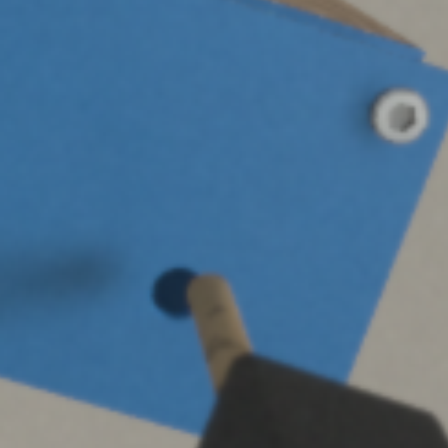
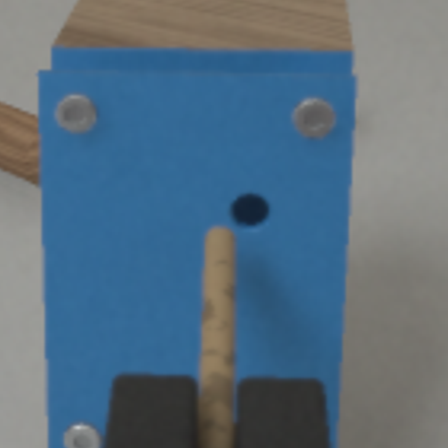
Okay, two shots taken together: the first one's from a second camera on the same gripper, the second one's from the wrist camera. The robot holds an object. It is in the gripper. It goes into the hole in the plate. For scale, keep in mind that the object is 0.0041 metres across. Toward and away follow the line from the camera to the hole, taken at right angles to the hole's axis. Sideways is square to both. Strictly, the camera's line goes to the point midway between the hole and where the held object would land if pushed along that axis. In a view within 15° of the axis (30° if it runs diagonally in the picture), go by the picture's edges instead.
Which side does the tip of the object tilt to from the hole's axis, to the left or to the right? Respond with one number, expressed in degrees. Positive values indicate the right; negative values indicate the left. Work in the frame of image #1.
+5

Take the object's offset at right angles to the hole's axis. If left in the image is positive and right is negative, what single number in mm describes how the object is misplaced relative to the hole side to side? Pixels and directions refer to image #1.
-3 mm

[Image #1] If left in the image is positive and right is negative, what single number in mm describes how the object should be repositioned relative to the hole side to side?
+3 mm

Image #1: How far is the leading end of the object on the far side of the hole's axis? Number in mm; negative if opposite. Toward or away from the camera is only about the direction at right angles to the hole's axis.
-3

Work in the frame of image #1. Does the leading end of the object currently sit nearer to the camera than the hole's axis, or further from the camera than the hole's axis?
nearer

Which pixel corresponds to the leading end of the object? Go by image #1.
[208, 292]

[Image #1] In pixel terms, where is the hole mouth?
[178, 294]

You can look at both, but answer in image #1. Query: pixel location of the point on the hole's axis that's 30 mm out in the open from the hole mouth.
[244, 414]

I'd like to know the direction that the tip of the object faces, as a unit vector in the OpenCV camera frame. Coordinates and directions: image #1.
[0.04, -0.21, 0.98]

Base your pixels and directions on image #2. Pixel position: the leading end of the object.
[220, 239]

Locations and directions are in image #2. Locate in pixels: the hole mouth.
[250, 212]

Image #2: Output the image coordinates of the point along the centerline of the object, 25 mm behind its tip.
[218, 330]

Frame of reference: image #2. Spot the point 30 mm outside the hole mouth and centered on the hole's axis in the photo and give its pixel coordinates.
[244, 297]

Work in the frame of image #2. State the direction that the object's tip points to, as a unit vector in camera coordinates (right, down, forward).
[0.10, -0.46, 0.88]

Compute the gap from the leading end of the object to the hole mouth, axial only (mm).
10

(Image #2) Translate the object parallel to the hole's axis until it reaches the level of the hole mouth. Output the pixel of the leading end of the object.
[223, 213]

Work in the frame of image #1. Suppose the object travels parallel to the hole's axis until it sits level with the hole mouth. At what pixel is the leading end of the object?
[188, 259]
